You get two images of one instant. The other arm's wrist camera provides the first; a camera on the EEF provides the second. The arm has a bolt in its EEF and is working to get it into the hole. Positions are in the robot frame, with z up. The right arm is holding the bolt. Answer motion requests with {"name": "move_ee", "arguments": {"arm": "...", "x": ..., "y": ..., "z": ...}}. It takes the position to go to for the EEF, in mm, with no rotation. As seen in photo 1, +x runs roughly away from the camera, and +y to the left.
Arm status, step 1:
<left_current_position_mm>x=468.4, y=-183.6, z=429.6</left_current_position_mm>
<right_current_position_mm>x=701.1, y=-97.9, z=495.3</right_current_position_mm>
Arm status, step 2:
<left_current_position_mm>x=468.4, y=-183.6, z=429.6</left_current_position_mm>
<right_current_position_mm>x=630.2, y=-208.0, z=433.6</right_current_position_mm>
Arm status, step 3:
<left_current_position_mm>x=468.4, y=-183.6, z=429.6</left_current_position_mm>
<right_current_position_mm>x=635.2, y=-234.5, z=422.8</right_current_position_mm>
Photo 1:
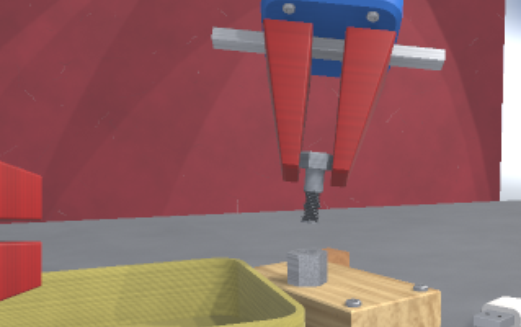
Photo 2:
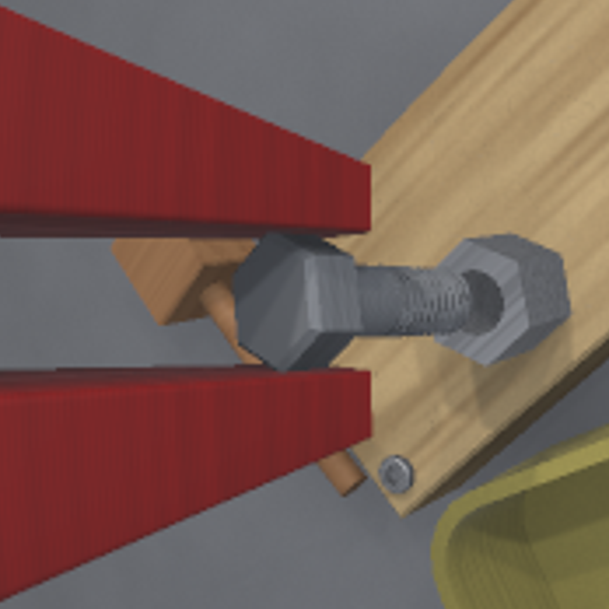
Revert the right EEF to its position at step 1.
{"name": "move_ee", "arguments": {"arm": "right", "x": 701.1, "y": -97.9, "z": 495.3}}
